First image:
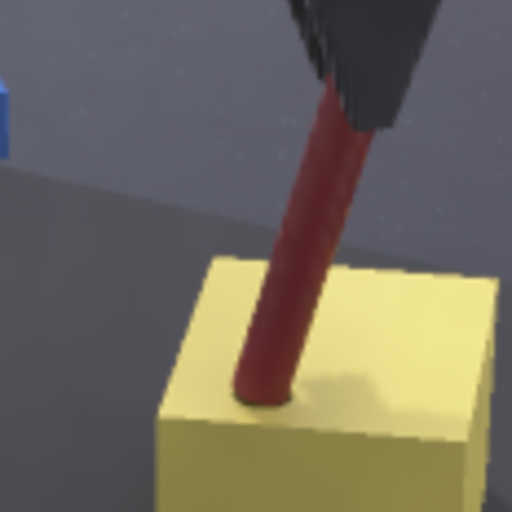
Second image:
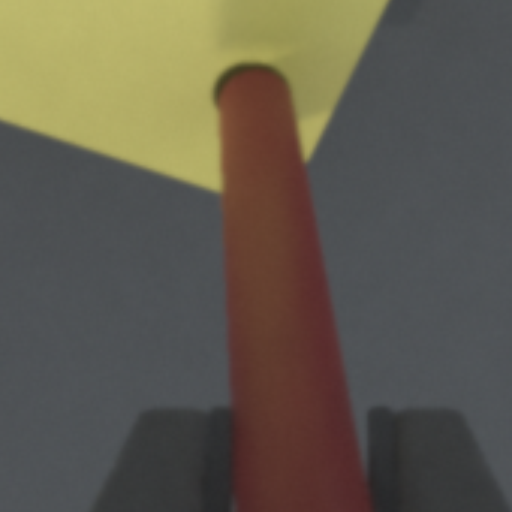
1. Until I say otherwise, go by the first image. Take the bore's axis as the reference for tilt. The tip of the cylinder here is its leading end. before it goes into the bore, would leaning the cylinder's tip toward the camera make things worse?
no

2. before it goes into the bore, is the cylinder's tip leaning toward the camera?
no

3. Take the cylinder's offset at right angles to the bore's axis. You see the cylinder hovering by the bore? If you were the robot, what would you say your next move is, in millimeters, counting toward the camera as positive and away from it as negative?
-0.8 mm

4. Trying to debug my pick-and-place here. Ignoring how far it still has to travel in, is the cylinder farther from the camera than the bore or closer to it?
Closer

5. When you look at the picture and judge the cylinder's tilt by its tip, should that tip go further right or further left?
The tip should go further right.

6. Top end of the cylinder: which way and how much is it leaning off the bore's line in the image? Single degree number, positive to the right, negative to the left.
14.4°

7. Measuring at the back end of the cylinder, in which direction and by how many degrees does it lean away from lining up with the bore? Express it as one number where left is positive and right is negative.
-14.4°
